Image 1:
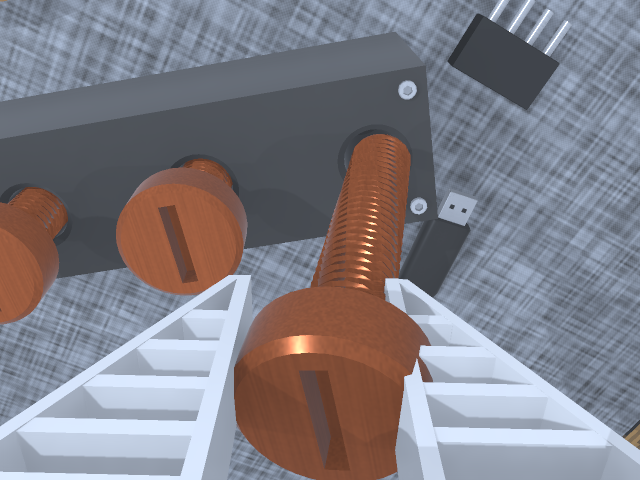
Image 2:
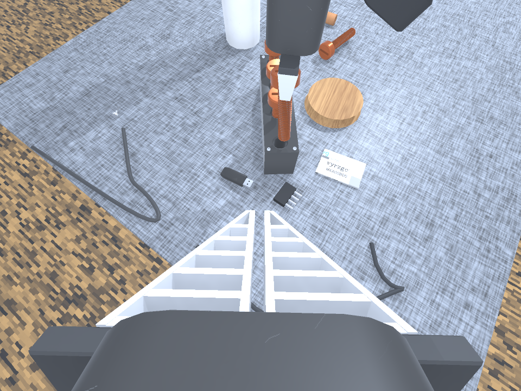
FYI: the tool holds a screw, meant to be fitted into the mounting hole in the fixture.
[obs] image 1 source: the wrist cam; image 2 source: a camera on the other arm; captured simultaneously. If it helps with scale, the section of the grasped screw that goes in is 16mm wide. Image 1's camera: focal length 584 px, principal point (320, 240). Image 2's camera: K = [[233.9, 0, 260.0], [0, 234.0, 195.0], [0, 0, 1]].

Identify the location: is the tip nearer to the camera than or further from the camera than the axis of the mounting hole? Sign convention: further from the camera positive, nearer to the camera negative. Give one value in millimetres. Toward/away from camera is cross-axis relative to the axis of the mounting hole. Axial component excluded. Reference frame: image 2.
0.0

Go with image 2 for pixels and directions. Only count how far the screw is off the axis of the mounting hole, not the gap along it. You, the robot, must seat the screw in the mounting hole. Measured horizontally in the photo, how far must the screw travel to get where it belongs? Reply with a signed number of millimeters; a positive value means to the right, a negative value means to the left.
-4.4 mm

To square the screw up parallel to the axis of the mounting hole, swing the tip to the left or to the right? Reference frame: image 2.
left

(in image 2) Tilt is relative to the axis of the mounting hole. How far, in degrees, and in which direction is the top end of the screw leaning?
6° to the left

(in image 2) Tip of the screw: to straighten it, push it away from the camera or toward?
Away

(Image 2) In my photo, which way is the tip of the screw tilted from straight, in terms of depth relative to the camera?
Toward the camera
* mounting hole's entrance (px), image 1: (375, 161)
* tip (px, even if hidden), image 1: (381, 160)
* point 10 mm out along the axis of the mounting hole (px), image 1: (378, 173)
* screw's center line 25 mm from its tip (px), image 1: (371, 207)
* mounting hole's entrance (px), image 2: (280, 142)
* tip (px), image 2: (284, 137)
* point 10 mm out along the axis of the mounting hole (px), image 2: (280, 137)
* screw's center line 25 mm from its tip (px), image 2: (284, 121)
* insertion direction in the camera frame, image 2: [-0.01, 0.38, 0.92]
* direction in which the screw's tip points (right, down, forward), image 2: [0.07, 0.56, 0.82]
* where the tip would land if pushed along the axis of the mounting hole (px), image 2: (283, 142)
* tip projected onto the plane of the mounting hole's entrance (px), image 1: (376, 146)

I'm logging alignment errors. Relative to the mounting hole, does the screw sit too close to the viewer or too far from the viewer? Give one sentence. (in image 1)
It sits too close to the viewer.

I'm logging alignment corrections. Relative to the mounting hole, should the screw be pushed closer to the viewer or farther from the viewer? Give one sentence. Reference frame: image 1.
It should be pushed farther from the viewer.

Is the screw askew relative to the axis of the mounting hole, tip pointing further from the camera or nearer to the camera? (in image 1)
nearer

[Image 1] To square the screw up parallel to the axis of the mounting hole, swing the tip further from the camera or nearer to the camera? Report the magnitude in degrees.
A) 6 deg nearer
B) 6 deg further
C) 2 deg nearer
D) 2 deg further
D
